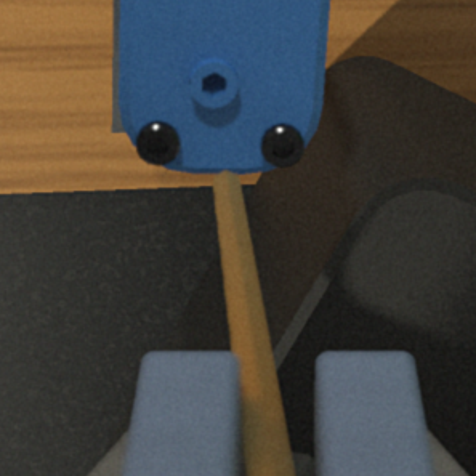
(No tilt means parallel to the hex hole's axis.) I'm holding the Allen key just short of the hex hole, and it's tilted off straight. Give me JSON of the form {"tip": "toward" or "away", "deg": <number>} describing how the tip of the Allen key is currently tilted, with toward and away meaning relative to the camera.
{"tip": "away", "deg": 6}
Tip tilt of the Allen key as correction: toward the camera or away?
As correction, the tip should be tilted 6° toward the camera.
